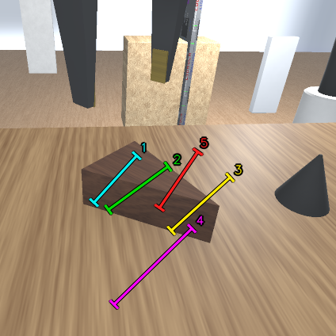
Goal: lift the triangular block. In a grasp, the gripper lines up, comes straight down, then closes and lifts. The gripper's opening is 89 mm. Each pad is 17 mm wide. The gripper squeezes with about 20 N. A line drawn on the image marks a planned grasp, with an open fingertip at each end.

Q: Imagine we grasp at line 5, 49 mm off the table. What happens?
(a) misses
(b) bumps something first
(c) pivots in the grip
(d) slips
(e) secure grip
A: a
